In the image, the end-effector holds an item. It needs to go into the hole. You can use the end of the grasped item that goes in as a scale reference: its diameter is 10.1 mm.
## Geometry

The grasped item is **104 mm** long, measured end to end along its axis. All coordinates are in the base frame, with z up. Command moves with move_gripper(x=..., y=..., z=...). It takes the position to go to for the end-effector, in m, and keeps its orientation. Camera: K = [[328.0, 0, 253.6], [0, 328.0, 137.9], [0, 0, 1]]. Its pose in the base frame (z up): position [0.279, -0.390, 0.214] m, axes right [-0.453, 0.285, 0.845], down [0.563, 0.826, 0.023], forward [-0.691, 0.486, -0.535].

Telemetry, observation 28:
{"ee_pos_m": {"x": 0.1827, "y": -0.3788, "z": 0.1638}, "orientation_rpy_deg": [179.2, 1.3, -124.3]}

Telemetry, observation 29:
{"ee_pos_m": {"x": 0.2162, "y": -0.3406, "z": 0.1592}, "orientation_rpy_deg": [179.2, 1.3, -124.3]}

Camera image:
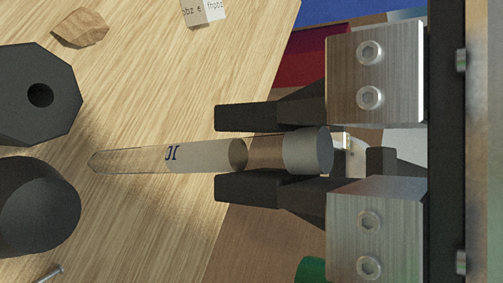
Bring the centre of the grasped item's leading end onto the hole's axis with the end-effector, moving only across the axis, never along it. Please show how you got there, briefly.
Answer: Now at {"x": 0.2162, "y": -0.3406, "z": 0.1592}
Move by {"x": -0.0105, "y": -0.0279, "z": 0.0000}
x: 0.2162 - 0.0105 = 0.2057
y: -0.3406 - 0.0279 = -0.3685
z: 0.1592 + 0.0000 = 0.1592
Answer: move_gripper(x=0.2057, y=-0.3685, z=0.1592)
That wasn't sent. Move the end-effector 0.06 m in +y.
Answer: move_gripper(x=0.2162, y=-0.2806, z=0.1592)
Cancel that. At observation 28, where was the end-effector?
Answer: {"x": 0.1827, "y": -0.3788, "z": 0.1638}
